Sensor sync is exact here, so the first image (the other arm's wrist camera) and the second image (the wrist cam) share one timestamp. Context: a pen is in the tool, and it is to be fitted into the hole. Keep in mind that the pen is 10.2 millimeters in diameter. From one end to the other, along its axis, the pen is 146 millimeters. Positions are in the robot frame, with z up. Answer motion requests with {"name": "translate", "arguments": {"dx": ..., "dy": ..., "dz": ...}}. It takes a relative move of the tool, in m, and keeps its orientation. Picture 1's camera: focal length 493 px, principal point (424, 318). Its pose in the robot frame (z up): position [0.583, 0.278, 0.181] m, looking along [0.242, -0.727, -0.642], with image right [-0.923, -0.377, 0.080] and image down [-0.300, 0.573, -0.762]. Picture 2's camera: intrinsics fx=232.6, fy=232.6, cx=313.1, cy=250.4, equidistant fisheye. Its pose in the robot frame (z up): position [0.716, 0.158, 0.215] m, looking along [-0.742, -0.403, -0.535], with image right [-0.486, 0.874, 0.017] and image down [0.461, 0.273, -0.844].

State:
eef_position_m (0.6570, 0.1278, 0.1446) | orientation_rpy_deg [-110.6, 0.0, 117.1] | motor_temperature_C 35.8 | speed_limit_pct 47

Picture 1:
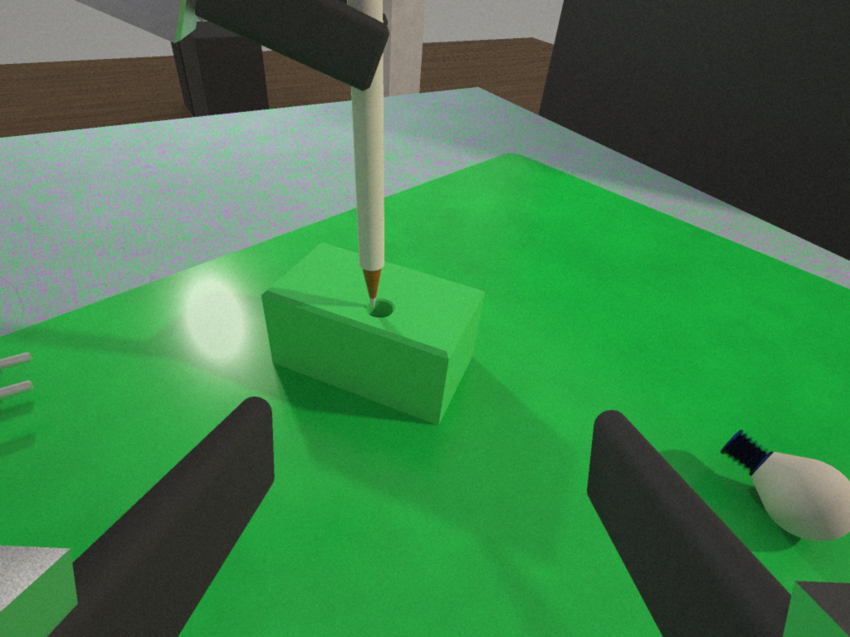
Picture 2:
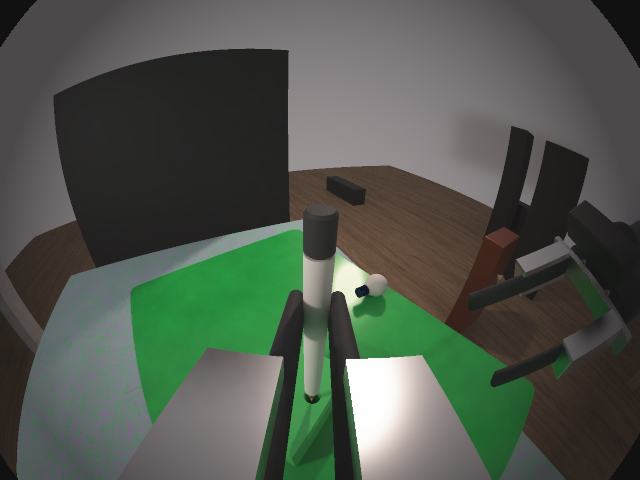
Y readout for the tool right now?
0.1278 m

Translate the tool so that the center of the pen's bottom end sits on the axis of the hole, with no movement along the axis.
{"name": "translate", "arguments": {"dx": -0.0028, "dy": -0.0008, "dz": 0.0000}}
